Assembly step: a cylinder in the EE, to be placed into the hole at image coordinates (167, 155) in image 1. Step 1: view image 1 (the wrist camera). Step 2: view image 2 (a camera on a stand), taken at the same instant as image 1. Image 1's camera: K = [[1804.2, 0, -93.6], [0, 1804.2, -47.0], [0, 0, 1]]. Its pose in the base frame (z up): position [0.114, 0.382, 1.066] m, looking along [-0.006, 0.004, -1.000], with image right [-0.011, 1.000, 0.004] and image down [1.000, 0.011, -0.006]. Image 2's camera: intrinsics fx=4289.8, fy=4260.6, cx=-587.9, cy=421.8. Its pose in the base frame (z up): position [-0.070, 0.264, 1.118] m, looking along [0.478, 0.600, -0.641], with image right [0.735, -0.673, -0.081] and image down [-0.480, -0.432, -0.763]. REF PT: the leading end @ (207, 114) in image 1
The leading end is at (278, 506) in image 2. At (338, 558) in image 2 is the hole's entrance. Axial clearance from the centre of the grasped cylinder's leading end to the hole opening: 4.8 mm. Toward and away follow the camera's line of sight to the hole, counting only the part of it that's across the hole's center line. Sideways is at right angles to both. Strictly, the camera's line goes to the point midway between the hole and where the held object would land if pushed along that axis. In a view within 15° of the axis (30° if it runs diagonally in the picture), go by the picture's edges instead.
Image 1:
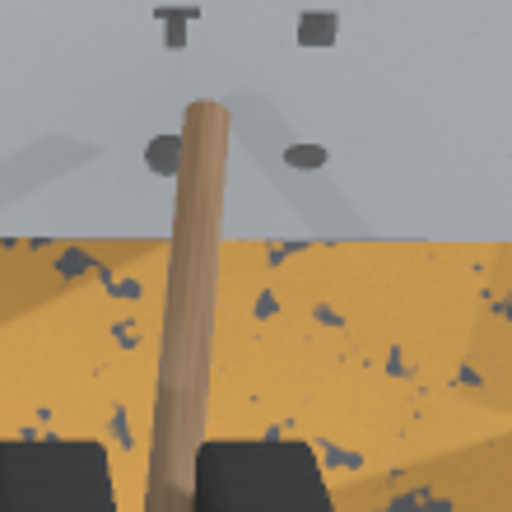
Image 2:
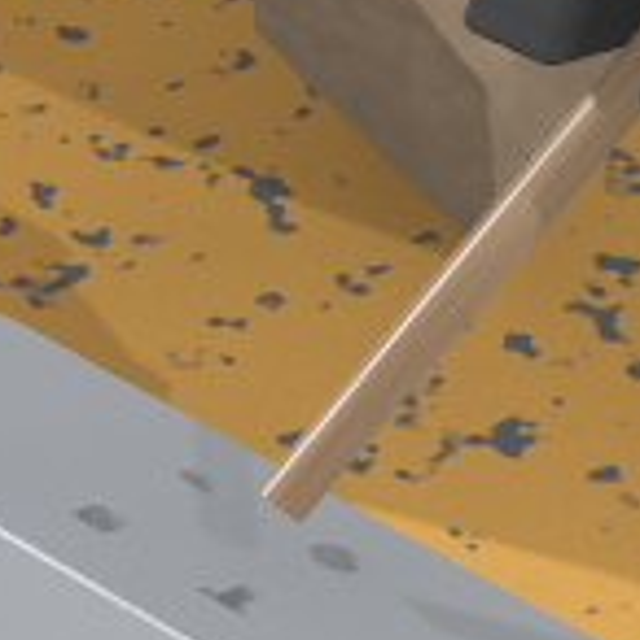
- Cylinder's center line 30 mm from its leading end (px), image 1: (180, 413)
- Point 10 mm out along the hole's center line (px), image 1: (183, 203)
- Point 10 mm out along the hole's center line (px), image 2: (373, 443)
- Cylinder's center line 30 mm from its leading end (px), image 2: (541, 191)
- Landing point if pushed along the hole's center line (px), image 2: (262, 562)
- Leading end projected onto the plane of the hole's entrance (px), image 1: (198, 93)
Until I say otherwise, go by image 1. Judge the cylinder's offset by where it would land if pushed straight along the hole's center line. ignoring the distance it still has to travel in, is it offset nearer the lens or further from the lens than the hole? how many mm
nearer the lens, 5 mm
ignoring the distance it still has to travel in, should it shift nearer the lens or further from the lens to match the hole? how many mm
further from the lens, 5 mm
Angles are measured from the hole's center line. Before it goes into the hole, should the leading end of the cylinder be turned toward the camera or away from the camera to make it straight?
away
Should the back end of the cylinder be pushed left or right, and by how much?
Right, 19°
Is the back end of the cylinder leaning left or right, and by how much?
Left, 19°
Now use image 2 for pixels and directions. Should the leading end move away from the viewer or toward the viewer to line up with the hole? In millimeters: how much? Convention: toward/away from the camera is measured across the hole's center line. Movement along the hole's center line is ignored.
Away, 4 mm
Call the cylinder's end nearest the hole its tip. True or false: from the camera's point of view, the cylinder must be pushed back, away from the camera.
True
